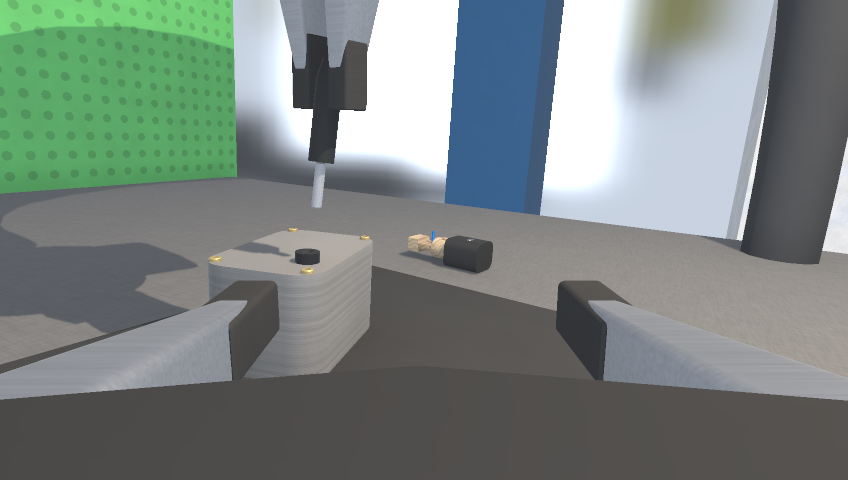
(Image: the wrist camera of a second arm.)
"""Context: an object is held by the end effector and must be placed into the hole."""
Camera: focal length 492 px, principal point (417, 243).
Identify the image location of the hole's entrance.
(307, 251)
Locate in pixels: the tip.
(316, 208)
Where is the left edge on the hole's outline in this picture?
(301, 251)
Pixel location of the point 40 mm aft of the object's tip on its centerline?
(327, 103)
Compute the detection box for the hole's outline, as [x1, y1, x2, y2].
[301, 250, 313, 252]
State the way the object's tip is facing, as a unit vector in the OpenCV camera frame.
[-0.14, 0.98, 0.16]
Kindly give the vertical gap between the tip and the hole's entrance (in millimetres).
17 mm
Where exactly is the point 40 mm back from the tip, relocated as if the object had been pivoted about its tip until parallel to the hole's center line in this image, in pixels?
(317, 102)
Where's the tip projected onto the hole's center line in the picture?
(307, 208)
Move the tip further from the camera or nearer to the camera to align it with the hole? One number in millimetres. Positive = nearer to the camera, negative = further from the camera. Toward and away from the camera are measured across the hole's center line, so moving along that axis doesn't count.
1
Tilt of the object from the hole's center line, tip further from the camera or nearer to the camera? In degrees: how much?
Nearer, 3°
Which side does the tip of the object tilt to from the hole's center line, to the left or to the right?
Left
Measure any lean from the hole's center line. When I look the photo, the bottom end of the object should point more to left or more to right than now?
right
